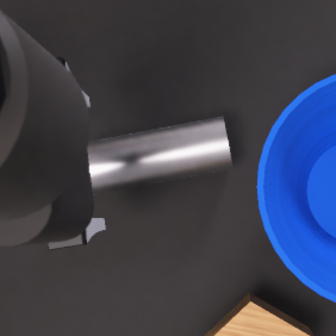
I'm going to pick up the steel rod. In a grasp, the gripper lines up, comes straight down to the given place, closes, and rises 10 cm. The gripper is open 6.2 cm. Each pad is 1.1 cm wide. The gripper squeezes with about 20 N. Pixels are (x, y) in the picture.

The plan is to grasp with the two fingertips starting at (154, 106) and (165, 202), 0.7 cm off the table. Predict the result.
It's held firmly, and lifts cleanly.
